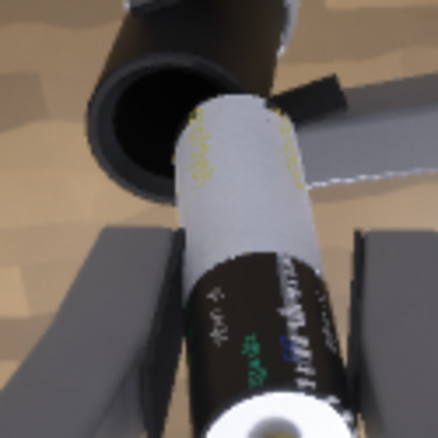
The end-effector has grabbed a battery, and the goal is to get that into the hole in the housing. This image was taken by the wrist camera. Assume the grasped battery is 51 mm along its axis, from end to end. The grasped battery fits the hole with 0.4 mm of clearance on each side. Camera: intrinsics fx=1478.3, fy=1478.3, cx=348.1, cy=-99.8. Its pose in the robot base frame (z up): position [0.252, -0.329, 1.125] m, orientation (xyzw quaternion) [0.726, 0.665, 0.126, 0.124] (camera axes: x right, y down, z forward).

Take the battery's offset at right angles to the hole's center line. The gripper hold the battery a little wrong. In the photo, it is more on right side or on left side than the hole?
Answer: Right side
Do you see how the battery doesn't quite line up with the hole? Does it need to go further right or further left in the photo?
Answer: It needs to go further left.
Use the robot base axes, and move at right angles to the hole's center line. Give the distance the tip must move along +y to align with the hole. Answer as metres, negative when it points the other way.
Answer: -0.0083
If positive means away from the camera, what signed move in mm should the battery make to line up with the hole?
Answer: +3.6 mm
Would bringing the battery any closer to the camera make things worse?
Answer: Yes
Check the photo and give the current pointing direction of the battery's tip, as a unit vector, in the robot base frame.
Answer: [-0.04, -0.12, -0.99]
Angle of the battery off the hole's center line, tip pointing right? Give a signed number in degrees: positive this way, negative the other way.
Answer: -11
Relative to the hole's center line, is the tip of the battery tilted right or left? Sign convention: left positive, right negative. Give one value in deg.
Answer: 11
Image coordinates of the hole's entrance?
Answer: (172, 132)
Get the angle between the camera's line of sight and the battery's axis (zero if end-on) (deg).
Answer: 31
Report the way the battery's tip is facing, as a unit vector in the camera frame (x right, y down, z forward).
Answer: [-0.14, -0.37, 0.92]
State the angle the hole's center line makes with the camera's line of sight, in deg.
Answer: 32
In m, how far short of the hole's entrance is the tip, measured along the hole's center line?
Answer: 0.0053 m
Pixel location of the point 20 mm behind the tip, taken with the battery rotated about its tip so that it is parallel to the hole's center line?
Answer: (212, 247)
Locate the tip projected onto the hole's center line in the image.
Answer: (165, 155)
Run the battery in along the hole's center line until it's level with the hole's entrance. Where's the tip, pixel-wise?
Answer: (240, 123)
